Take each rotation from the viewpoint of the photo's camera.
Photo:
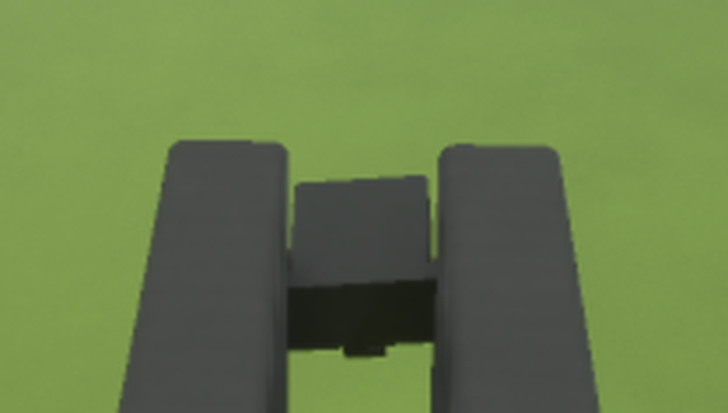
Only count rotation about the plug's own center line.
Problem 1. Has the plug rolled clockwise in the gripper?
No
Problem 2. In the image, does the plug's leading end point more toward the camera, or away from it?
Away
